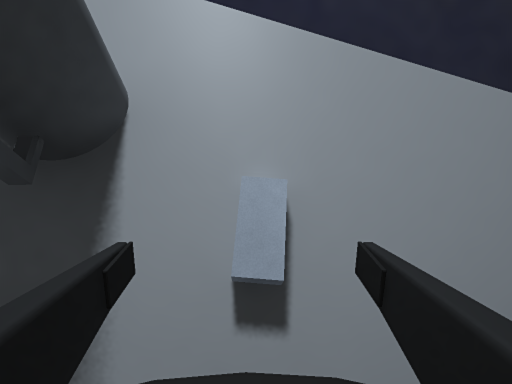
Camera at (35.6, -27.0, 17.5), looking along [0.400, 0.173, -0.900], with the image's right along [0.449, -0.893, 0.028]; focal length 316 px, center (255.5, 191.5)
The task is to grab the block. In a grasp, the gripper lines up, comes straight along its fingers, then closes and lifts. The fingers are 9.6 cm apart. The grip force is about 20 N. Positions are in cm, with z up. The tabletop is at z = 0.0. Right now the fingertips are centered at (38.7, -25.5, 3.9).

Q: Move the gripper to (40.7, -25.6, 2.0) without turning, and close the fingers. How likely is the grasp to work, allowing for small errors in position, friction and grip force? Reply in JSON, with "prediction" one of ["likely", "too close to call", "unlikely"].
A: {"prediction": "too close to call"}

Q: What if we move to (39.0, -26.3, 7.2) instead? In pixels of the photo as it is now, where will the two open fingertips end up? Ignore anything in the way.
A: (128, 235) and (411, 235)

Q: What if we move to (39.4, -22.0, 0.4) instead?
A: (111, 233) and (282, 233)

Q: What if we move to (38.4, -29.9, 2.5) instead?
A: (224, 315) and (438, 313)

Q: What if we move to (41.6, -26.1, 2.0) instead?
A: (190, 222) and (374, 222)
